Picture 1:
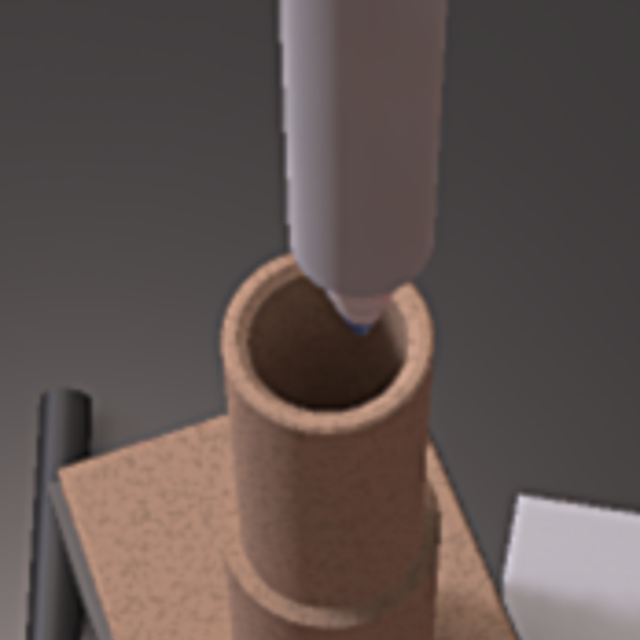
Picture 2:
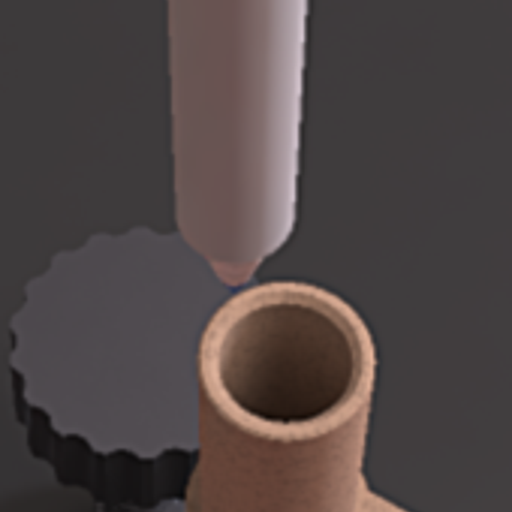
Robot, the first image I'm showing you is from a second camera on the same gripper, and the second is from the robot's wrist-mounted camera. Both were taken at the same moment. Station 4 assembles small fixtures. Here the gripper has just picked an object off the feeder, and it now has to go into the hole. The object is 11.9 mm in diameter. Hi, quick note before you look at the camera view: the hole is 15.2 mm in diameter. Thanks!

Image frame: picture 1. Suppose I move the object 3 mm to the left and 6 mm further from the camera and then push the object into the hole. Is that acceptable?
Yes. It's already straight, so go ahead.

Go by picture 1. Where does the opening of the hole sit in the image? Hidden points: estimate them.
(328, 336)

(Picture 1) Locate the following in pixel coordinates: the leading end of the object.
(361, 328)

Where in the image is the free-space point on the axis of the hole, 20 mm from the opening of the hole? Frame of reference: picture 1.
(326, 224)

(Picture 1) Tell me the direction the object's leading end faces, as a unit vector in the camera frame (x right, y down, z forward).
[0.01, 0.53, 0.85]

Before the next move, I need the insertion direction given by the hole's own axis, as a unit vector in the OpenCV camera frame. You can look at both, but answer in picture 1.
[0.01, 0.53, 0.85]

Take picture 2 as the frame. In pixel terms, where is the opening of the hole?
(285, 358)

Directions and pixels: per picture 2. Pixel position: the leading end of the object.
(234, 289)

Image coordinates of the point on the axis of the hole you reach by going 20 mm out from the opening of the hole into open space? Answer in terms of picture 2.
(290, 269)

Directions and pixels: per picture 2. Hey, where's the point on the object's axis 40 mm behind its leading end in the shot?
(236, 74)

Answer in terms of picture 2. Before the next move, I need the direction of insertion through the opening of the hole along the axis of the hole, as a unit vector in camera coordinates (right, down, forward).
[0.01, 0.53, 0.85]

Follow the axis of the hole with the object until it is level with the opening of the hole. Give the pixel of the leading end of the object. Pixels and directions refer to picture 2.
(233, 338)

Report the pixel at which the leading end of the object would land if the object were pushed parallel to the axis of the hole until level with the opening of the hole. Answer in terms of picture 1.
(360, 389)
